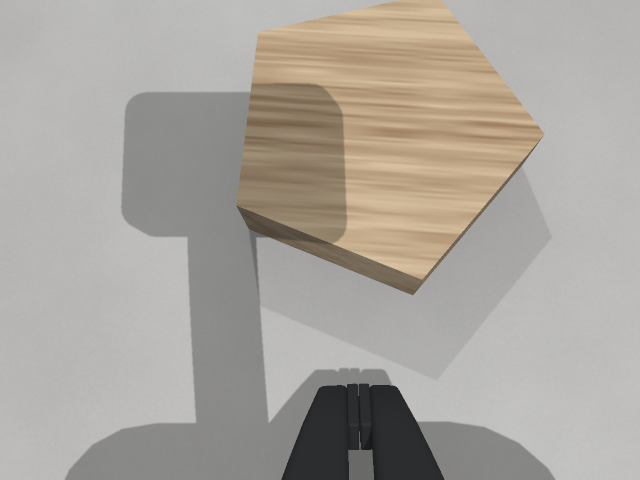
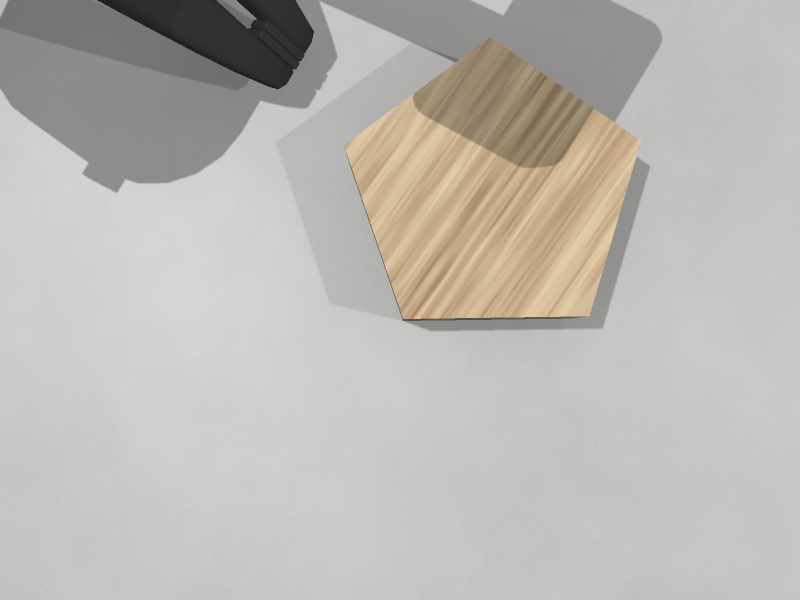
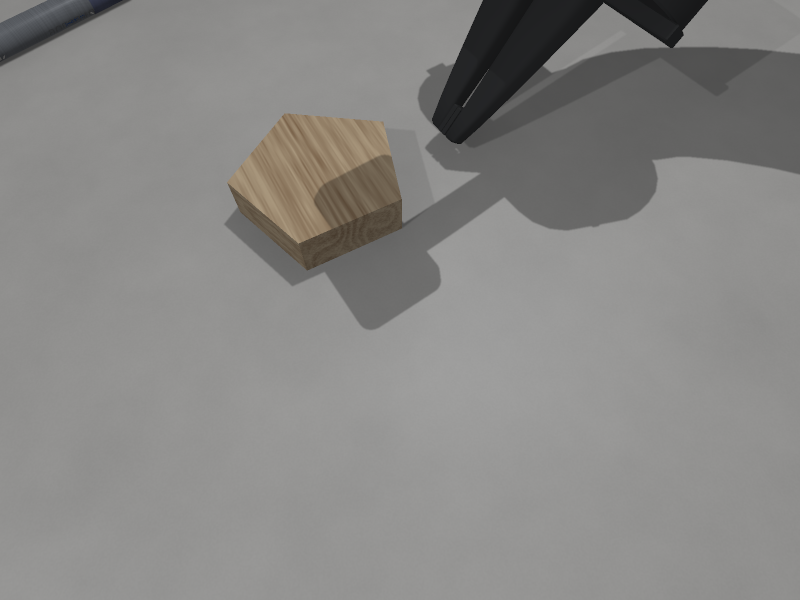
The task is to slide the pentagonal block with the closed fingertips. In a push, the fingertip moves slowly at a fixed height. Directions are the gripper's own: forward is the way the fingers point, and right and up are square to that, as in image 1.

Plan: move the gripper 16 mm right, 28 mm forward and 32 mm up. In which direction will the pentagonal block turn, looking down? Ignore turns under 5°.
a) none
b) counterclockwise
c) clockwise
b

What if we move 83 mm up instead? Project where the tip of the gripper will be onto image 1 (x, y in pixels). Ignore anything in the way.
(356, 28)

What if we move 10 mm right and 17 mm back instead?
(406, 445)

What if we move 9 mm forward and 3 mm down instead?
(357, 381)
